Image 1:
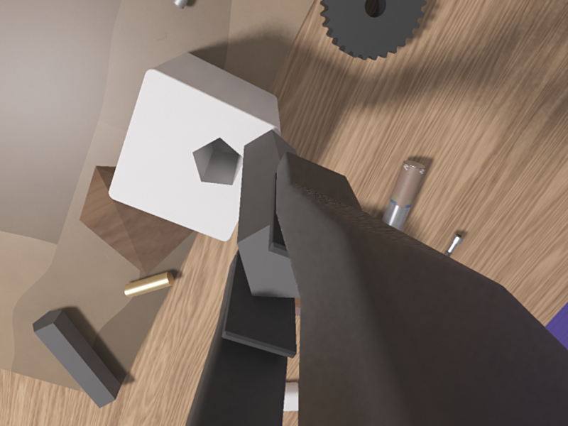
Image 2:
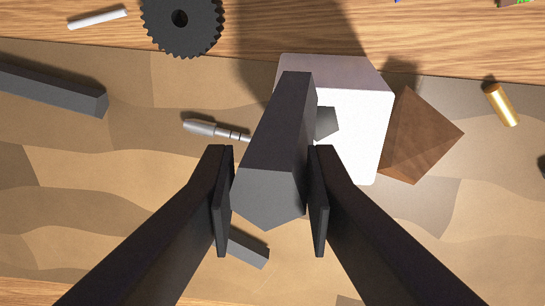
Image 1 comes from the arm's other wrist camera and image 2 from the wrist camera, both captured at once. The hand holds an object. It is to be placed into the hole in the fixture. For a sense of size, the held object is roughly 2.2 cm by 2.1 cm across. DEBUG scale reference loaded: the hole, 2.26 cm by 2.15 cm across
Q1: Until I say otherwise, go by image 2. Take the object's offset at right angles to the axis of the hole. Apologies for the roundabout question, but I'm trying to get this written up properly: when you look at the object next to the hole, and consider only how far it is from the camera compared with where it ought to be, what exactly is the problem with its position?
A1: It's too close to the camera
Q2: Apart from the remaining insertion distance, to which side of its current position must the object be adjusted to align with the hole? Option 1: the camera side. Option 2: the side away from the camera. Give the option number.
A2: 2
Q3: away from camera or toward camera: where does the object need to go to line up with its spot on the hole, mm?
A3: away from camera, 20.1 mm
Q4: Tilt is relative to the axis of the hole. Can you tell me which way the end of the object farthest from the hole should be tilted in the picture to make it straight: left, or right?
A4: Right
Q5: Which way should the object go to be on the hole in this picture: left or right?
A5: right
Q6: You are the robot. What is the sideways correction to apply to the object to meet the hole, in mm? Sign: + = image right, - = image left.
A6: +10.6 mm
